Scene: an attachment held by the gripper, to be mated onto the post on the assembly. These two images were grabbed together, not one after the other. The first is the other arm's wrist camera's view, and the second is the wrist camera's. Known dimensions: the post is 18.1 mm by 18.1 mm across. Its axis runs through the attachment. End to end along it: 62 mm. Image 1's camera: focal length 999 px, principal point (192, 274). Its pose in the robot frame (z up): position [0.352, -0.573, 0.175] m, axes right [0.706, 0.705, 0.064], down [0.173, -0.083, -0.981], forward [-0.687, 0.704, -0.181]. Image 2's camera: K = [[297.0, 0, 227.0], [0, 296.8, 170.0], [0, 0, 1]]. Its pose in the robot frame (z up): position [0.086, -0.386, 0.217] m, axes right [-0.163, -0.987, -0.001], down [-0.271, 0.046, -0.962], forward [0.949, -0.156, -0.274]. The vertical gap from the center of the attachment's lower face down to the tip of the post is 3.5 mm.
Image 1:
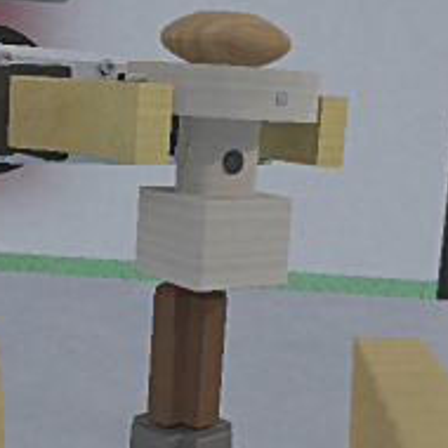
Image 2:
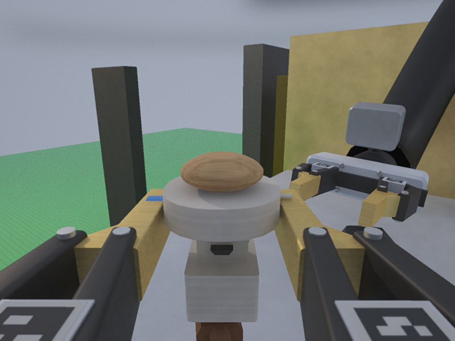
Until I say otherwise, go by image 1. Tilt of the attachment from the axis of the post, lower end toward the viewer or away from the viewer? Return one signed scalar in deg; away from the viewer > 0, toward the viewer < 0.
0

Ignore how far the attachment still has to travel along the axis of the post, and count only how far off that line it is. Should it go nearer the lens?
No

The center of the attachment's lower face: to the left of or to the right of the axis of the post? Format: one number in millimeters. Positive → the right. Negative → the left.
4.3

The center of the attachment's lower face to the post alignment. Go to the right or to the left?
Left

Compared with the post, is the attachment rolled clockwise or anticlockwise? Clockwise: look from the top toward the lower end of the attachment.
Clockwise

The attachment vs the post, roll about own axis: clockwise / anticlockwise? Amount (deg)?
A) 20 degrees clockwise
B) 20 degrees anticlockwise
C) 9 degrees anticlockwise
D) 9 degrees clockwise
D
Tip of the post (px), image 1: (191, 284)
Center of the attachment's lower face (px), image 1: (209, 277)
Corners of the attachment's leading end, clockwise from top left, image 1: (131, 269), (220, 264), (289, 284), (196, 292)
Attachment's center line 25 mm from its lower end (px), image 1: (216, 173)
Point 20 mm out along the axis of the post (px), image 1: (196, 204)
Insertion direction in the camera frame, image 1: [-0.06, 0.98, 0.18]
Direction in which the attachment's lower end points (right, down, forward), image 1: [-0.06, 0.98, 0.18]
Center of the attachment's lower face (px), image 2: (222, 297)
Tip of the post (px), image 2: (218, 321)
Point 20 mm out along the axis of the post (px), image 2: (218, 277)
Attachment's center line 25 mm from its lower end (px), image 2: (222, 244)
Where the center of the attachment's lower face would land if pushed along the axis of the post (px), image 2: (222, 304)
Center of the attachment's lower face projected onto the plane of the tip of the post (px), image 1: (208, 291)
